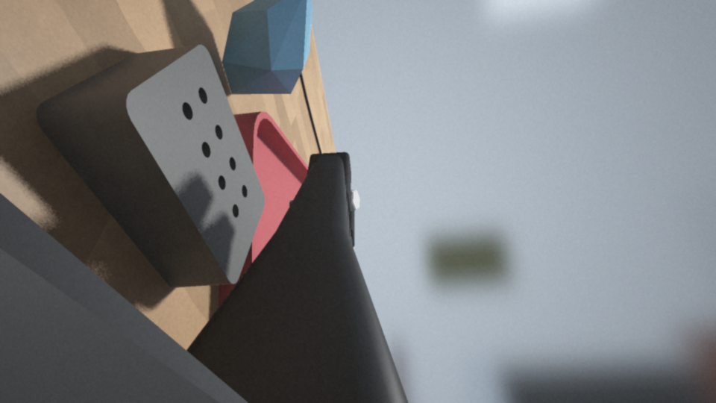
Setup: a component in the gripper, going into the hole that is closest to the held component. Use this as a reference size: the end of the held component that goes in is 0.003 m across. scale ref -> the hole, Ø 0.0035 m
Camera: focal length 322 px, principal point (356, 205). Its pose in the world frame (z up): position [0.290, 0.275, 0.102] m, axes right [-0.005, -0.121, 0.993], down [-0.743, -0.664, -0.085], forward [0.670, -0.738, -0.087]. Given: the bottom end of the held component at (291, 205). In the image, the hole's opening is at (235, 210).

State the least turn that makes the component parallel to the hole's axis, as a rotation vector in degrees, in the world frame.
[11, 11, 0]

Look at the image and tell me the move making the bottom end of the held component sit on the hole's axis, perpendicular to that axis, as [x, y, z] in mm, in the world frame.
[-2.0, 1.9, 0.0]

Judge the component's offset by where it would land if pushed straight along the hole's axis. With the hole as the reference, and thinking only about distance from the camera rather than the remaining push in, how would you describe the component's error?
Further from the camera than the target

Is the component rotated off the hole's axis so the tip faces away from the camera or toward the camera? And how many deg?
15.9° away

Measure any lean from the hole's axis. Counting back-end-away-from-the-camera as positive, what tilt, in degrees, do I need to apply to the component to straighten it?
15.9 degrees

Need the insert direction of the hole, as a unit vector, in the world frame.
[0.00, 0.00, -1.00]

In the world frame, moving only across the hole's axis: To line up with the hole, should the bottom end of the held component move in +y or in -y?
+y

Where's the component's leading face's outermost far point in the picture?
(294, 205)

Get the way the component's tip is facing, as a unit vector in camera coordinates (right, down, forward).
[-0.93, 0.07, 0.36]

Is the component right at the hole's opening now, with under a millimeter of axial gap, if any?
no

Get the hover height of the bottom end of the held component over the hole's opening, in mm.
13.8

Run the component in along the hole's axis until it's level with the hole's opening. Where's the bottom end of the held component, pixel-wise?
(240, 209)
